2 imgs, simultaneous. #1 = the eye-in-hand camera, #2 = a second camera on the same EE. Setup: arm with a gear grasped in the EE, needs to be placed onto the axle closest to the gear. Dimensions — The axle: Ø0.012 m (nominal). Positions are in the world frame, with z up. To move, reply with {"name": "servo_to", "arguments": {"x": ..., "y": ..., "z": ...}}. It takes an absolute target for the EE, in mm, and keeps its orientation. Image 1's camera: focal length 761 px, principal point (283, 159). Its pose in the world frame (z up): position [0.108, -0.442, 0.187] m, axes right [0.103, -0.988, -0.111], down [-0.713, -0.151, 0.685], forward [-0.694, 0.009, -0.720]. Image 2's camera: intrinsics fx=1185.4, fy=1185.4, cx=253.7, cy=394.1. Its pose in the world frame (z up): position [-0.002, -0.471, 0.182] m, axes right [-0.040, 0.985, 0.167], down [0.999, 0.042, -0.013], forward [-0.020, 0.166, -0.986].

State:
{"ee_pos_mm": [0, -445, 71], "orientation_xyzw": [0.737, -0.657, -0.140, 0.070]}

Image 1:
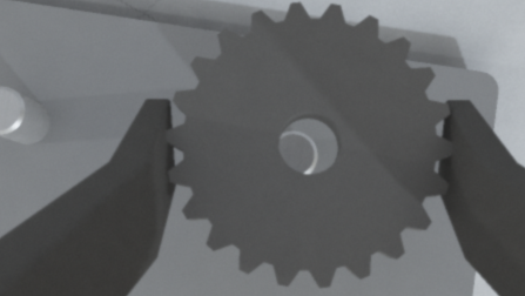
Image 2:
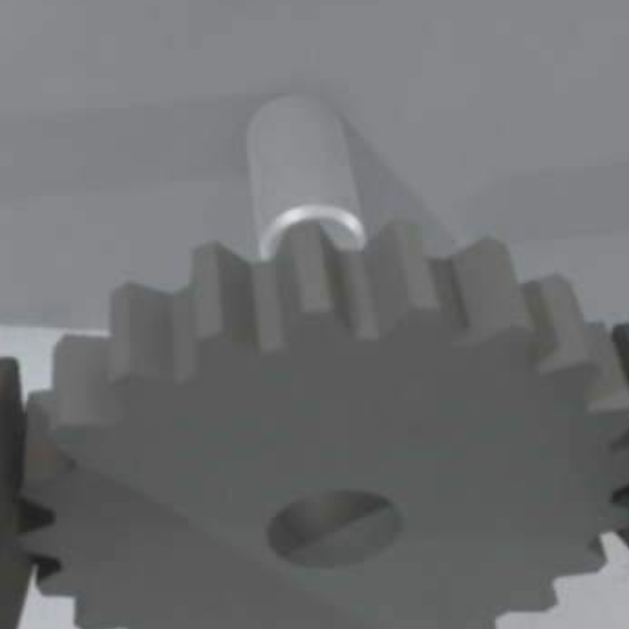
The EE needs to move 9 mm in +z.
{"name": "servo_to", "arguments": {"x": 0, "y": -445, "z": 80}}
